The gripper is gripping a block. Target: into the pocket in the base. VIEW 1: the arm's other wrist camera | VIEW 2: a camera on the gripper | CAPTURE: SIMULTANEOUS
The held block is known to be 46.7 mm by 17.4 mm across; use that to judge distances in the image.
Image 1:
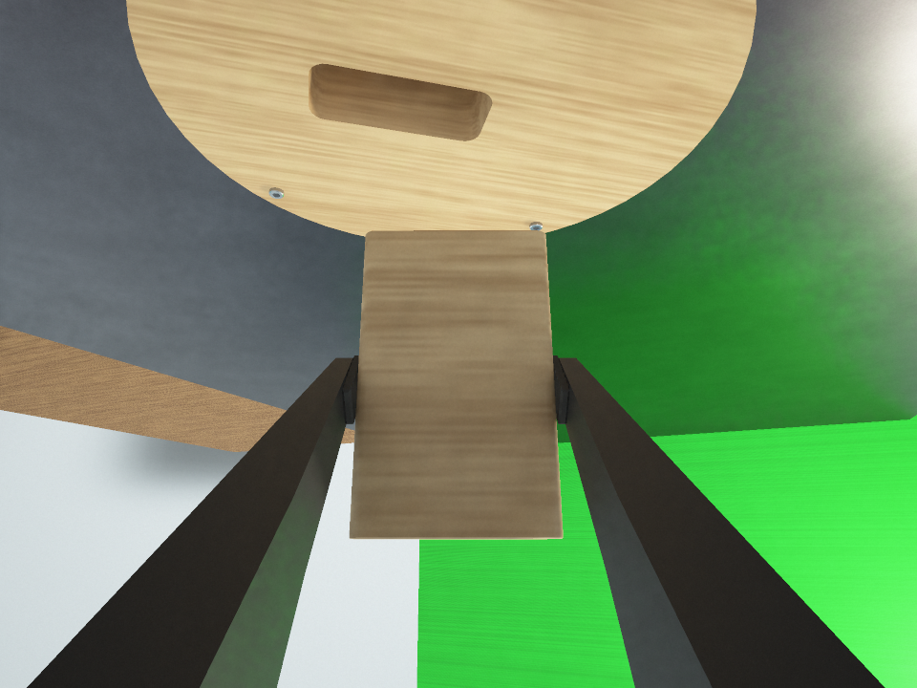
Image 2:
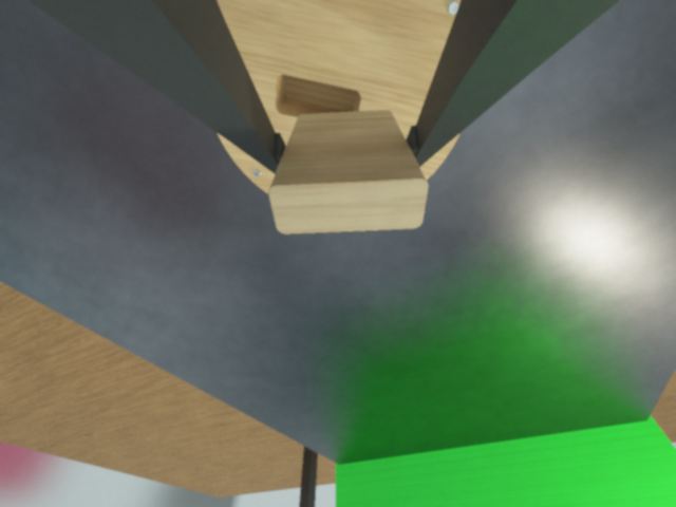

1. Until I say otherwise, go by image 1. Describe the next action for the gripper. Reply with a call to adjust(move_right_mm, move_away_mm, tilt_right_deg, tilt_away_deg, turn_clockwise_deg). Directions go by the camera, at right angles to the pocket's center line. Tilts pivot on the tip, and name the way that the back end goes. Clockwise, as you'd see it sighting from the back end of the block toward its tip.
adjust(-16.1, -3.0, 0, 0, 14)
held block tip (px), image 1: (455, 246)
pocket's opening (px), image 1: (400, 105)
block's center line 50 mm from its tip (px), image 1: (455, 431)
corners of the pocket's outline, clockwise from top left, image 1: (308, 60), (496, 94), (476, 143), (308, 116)
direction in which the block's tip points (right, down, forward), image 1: [0.00, -0.95, 0.32]
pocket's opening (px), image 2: (317, 102)
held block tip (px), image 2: (345, 130)
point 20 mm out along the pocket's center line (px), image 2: (315, 111)
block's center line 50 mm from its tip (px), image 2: (346, 173)
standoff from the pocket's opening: 43 mm
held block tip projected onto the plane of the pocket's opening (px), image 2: (344, 108)
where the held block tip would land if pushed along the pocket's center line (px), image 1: (455, 115)

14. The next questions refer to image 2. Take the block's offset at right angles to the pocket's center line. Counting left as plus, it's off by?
-16 mm
